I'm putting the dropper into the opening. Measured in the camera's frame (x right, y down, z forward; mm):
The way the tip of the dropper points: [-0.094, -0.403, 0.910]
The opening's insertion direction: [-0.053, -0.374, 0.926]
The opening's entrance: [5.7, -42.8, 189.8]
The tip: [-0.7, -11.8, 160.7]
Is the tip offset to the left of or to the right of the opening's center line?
left
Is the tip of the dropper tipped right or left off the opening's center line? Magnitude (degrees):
left, 2°
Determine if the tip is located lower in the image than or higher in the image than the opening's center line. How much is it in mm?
lower, 17.8 mm
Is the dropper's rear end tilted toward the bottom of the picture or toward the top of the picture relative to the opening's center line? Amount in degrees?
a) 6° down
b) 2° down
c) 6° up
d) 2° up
b
